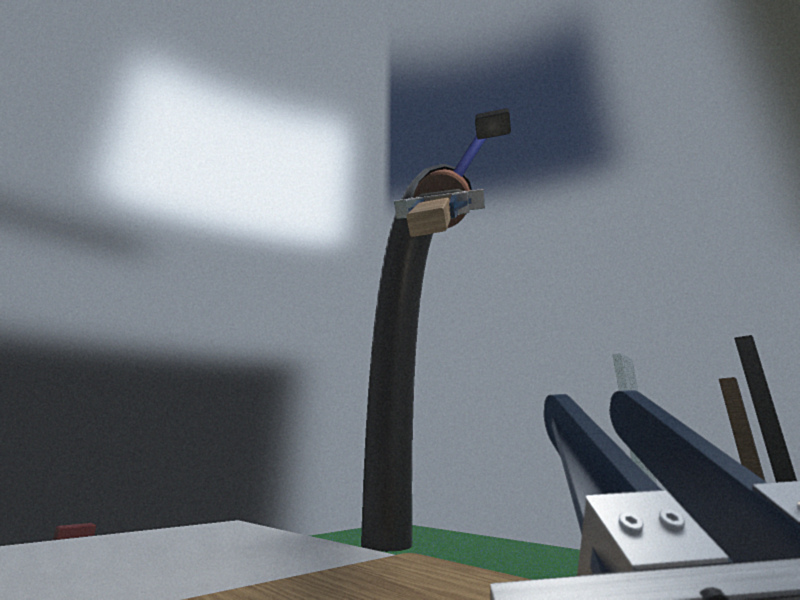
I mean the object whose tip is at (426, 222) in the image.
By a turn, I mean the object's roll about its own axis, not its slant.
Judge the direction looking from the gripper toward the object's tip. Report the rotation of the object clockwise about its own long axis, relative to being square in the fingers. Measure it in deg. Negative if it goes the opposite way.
+3.1
